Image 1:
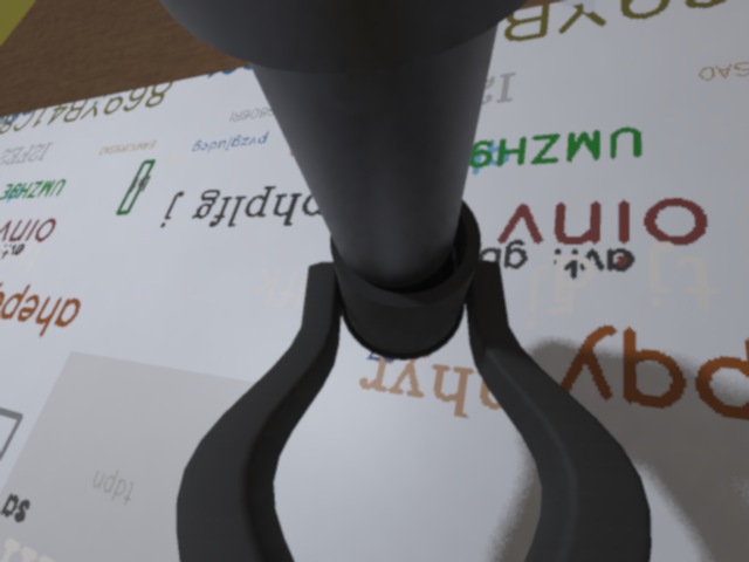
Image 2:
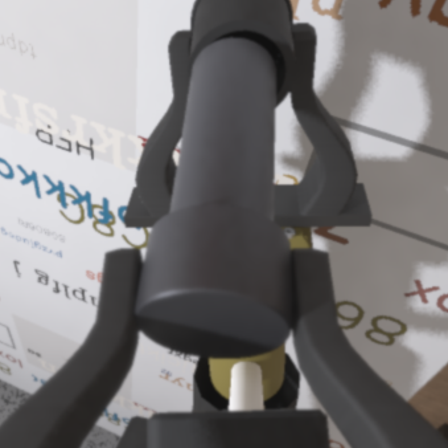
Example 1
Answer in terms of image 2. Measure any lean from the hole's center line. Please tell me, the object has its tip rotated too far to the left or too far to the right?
Too far to the right.
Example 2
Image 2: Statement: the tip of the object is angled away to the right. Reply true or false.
true
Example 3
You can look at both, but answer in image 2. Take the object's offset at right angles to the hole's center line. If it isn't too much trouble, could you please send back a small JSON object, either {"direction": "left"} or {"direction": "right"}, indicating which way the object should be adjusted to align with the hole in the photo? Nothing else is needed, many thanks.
{"direction": "right"}
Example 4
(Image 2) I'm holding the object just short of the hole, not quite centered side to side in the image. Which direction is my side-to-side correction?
Rightward.
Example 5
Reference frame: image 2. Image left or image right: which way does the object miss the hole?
Image left
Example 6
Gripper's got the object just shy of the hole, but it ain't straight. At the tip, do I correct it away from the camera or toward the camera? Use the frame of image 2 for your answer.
Away
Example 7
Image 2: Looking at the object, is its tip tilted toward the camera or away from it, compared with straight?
toward
